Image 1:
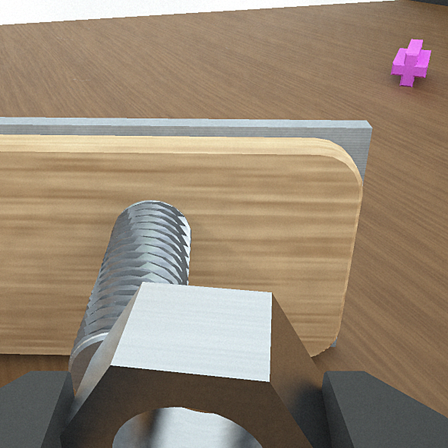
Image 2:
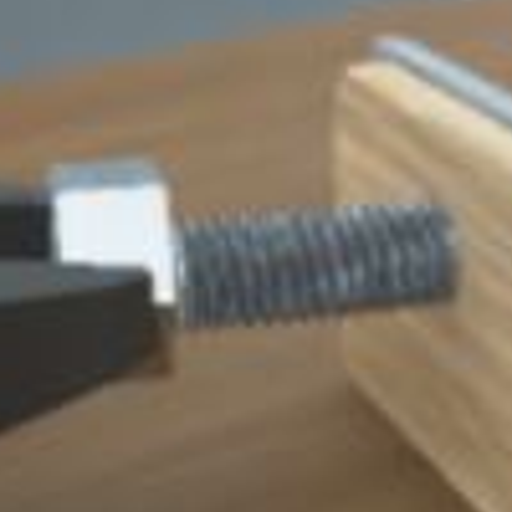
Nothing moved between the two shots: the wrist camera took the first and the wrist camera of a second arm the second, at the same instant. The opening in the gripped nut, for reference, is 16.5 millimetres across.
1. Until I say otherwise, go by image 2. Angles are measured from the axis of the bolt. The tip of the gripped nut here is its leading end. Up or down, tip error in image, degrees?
Down 1.6°

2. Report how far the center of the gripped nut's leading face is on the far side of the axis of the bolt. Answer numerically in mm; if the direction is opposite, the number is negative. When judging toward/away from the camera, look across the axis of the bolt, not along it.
-12.4

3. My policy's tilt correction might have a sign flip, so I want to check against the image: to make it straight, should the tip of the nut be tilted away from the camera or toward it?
The tip should be tilted away from the camera.

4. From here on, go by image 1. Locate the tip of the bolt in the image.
(123, 378)

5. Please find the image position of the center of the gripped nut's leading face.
(205, 367)

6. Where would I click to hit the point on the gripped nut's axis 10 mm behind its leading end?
(194, 434)

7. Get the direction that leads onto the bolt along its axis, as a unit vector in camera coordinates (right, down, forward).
[0.03, -0.49, 0.87]

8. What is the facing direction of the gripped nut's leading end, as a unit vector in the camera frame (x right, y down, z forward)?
[0.14, -0.49, 0.86]

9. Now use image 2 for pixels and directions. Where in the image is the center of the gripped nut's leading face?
(162, 266)

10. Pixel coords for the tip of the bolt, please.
(167, 280)

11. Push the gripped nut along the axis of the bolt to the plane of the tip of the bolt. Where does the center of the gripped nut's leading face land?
(185, 264)

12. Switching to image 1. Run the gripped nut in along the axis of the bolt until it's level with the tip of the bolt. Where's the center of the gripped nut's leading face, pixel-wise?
(206, 350)

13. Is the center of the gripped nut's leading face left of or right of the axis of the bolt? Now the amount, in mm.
Right, 10.6 mm

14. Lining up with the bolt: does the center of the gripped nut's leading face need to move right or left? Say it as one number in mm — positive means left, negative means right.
10.6
